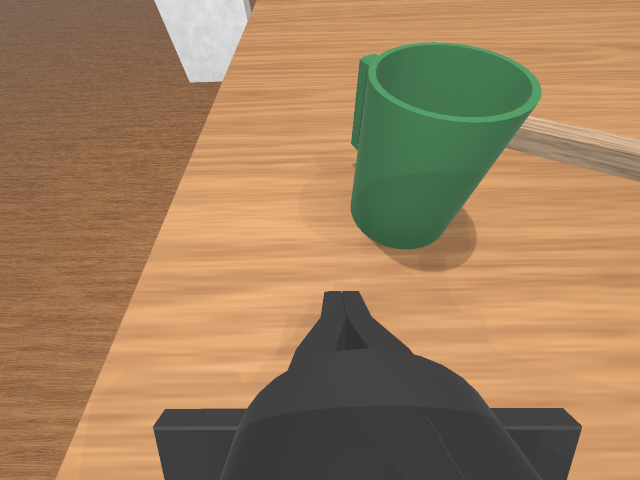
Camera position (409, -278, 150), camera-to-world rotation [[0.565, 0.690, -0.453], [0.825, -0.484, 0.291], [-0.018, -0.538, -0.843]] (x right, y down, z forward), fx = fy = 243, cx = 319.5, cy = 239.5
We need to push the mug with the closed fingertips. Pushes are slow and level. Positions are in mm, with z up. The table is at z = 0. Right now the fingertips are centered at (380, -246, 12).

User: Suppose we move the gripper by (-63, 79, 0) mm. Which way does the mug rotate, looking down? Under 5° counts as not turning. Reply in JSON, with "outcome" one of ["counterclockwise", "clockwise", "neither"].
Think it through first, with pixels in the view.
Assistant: The push goes from (341, 307) to (373, 185).
In the view, it goes mostly up.
The center of mass is at (408, 161). Projected to the push's height, it's at (396, 192).
The push's line passes left of the center of mass.
Pushing up, left of the center of mass, turns it clockwise.
Answer: {"outcome": "clockwise"}

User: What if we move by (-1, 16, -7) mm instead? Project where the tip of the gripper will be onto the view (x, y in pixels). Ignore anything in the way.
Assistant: (360, 296)

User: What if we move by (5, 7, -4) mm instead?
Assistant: (356, 309)
